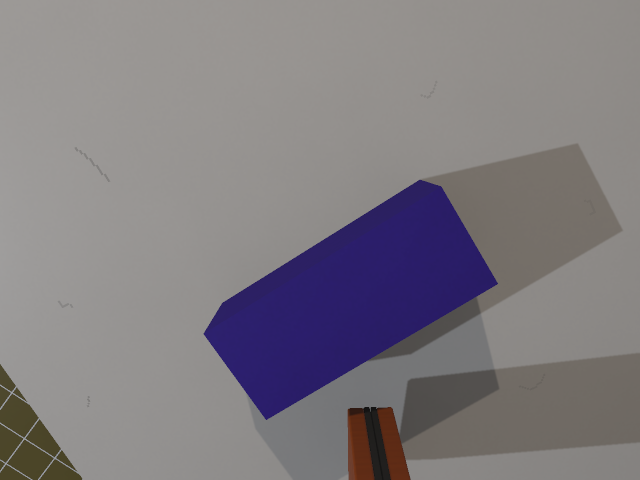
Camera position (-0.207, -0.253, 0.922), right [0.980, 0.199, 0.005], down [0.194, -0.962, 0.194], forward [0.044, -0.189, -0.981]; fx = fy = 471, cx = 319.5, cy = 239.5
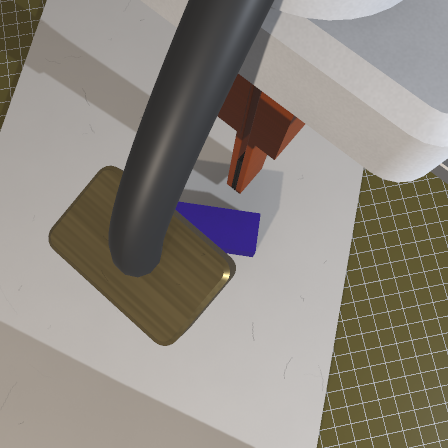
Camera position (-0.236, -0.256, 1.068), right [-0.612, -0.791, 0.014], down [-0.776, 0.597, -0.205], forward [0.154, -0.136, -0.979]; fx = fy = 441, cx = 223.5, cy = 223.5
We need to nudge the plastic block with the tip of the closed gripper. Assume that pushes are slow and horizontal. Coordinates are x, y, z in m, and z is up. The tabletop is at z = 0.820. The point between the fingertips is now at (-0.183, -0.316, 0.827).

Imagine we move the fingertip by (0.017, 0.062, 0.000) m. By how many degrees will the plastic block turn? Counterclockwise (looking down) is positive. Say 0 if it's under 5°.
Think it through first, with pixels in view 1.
The push goes from (369, 446) to (519, 190).
In view 1, it goes mostly up.
The center of mass is at (346, 294).
The push's line passes right of the center of mass.
Pushing up, right of the center of mass, turns it counterclockwise.
Answer: 18

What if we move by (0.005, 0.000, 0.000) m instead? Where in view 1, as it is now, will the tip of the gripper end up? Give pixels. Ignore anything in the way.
(393, 450)

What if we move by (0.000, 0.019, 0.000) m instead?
(388, 369)
